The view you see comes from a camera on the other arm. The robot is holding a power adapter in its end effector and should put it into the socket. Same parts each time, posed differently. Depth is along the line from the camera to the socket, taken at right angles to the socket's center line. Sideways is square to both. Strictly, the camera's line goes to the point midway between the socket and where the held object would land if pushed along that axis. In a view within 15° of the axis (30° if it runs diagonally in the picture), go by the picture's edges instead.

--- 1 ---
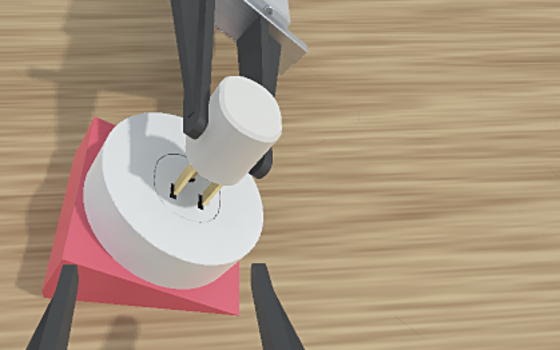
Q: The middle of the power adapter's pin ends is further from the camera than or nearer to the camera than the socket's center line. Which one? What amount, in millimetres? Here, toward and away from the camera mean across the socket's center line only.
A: Nearer, 0.2 mm
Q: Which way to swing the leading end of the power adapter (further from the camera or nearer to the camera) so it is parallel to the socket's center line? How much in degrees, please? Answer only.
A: 0°
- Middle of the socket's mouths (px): x=188, y=187
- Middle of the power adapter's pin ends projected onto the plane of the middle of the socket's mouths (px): x=188, y=187

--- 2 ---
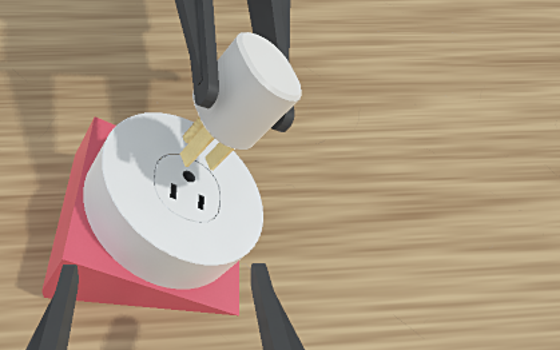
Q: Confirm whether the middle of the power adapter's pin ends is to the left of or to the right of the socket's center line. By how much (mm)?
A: Left, 7.7 mm
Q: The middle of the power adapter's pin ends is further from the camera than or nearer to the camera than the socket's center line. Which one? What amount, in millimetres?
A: Further, 0.2 mm
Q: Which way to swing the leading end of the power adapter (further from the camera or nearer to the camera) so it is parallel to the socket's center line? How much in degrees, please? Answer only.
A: Further, 6°
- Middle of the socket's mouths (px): x=188, y=187
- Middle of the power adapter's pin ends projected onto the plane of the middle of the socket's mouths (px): x=173, y=175
